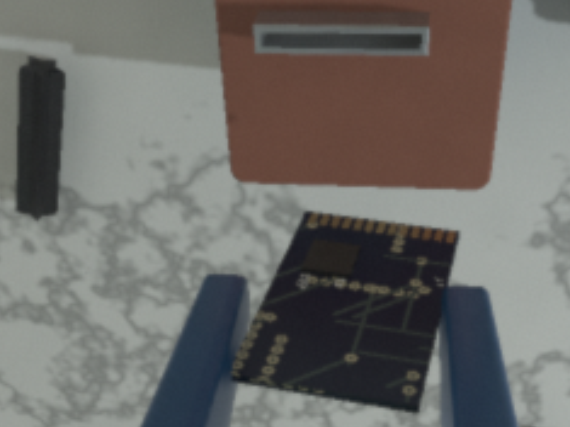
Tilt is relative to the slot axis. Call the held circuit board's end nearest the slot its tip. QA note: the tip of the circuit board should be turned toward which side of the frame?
Left

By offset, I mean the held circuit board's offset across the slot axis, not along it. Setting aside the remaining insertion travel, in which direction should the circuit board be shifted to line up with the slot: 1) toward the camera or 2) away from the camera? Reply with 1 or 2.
1

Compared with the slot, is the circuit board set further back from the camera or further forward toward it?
Further back

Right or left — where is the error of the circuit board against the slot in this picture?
Right

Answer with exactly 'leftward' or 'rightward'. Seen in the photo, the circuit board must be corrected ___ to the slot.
leftward
